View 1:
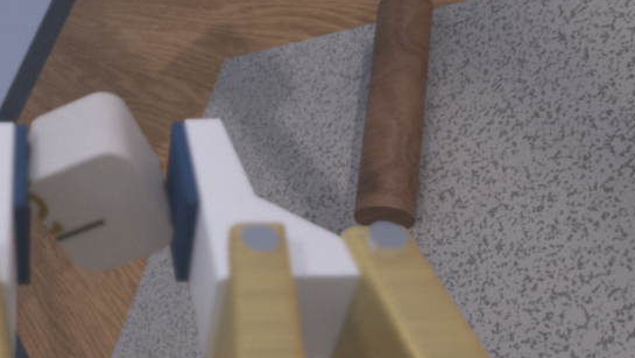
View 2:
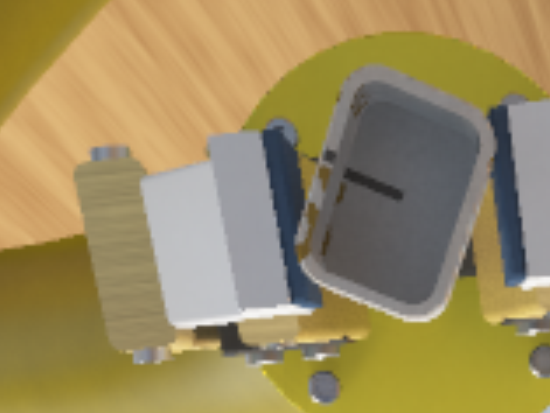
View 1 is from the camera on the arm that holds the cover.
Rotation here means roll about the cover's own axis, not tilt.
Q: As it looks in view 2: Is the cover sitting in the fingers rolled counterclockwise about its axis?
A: no
